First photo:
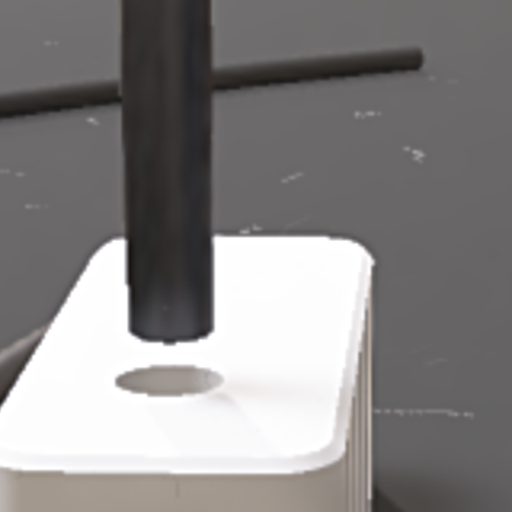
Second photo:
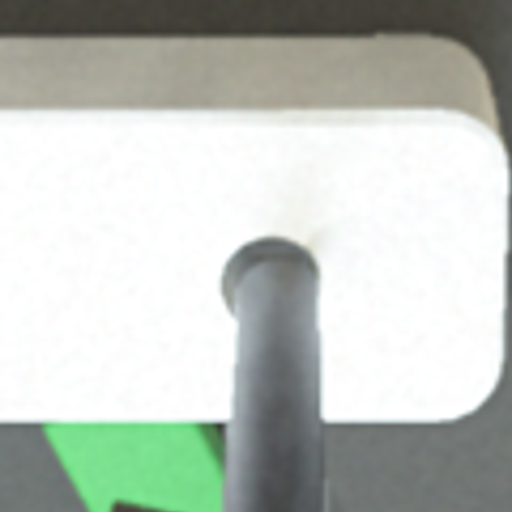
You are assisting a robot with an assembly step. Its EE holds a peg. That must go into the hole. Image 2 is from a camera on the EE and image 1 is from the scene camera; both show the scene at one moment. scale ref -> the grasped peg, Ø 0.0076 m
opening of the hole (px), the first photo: (168, 380)
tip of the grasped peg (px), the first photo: (171, 333)
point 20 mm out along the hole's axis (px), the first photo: (164, 150)
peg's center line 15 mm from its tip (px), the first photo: (168, 160)
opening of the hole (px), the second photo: (270, 285)
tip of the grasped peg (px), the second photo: (279, 298)
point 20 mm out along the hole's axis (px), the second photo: (267, 369)
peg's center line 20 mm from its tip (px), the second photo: (277, 384)
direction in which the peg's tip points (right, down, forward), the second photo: [0.01, -0.46, 0.89]
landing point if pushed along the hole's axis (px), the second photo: (279, 281)
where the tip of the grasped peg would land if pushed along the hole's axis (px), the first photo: (172, 382)

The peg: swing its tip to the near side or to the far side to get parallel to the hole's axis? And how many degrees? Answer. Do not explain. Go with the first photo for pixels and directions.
0°

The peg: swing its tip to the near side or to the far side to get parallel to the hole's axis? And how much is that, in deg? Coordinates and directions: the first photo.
0°

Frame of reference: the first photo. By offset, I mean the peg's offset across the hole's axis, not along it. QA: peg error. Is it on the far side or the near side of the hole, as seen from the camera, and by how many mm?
Near side, 0.9 mm

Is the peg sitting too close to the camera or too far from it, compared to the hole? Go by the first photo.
Too close
